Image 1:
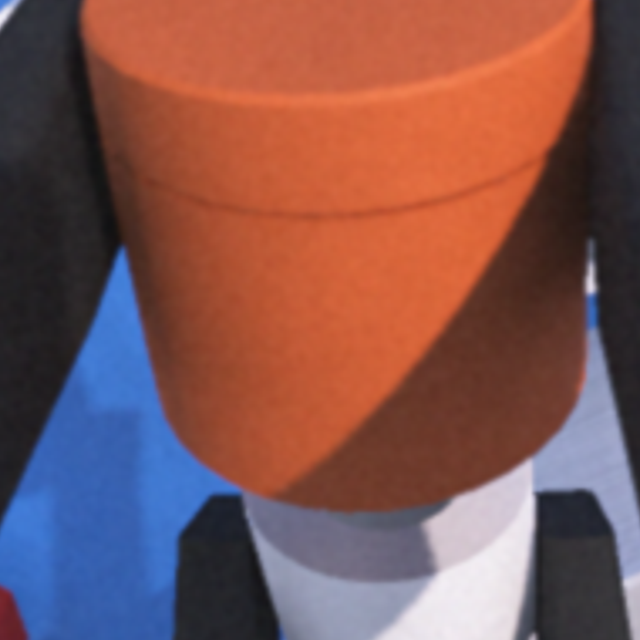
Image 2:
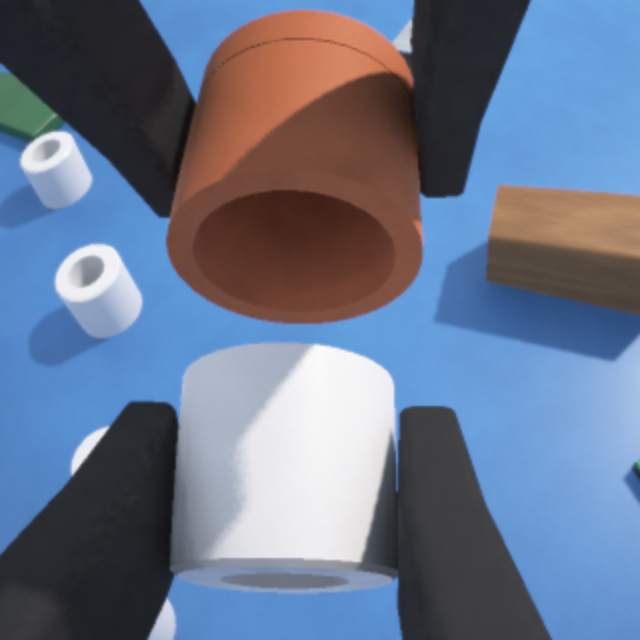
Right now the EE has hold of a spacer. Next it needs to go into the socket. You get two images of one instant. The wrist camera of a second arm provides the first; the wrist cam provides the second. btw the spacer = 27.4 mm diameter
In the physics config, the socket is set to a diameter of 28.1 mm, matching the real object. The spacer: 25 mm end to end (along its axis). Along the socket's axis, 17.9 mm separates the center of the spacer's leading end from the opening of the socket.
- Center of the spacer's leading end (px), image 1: (385, 467)
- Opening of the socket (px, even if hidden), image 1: (370, 355)
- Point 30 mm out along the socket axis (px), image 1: (398, 578)
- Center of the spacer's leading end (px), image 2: (288, 388)
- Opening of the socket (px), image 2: (293, 257)
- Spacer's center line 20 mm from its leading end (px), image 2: (285, 541)
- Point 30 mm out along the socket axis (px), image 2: (281, 465)
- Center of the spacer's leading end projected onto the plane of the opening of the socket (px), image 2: (295, 275)
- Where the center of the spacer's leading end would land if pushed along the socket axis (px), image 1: (368, 324)
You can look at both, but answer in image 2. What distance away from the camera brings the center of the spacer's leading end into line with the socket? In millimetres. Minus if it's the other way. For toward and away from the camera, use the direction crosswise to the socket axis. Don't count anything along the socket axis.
-4
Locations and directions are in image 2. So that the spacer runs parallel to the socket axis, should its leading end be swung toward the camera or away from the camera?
Away
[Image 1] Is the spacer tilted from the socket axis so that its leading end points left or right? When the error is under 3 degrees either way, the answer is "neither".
neither
